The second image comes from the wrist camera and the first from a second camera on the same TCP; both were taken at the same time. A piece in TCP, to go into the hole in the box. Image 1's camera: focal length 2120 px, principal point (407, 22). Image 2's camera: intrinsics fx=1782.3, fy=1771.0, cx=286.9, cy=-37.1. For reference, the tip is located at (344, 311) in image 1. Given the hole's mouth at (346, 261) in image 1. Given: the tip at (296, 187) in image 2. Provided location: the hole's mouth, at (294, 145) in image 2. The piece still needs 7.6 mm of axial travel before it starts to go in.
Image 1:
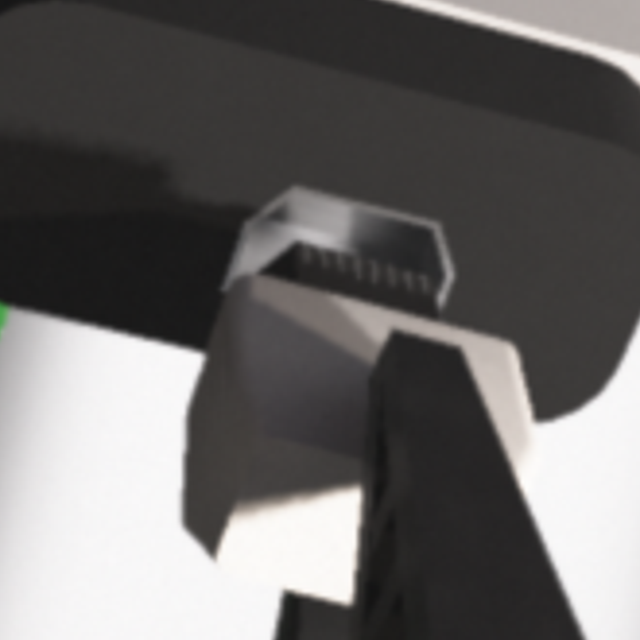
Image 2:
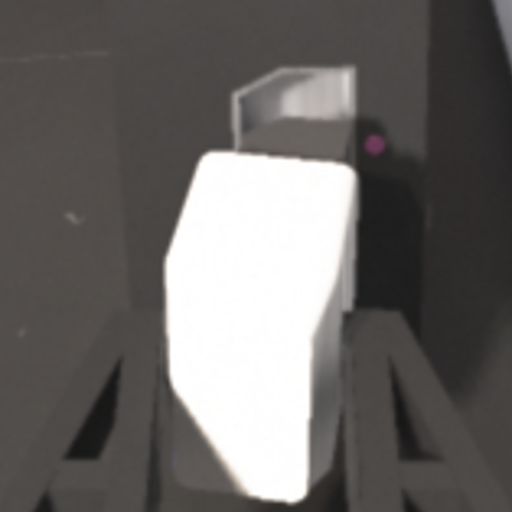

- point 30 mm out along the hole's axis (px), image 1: (340, 483)
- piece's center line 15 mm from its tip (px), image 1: (352, 399)
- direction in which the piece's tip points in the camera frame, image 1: [-0.07, -0.35, 0.93]
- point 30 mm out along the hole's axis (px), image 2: (299, 329)
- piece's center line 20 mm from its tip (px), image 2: (265, 309)
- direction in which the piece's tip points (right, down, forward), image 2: [0.15, -0.47, 0.87]
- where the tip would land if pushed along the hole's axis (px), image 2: (294, 145)
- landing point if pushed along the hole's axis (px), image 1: (346, 261)
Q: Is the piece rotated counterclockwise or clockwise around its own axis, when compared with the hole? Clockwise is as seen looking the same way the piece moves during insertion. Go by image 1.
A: clockwise
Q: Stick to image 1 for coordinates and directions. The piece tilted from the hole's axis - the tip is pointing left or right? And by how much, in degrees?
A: 3° left
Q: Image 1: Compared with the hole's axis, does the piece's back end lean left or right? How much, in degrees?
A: 3° right
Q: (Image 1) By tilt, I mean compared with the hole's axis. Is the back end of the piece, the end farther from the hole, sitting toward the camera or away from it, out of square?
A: Toward the camera
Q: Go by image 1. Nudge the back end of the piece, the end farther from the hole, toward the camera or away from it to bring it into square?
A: Away from it
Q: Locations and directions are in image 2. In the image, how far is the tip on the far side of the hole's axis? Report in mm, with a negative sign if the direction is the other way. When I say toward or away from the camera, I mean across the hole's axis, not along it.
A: 0.0
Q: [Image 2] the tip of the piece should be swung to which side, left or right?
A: left
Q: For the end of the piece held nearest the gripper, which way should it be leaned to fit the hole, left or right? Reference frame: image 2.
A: right
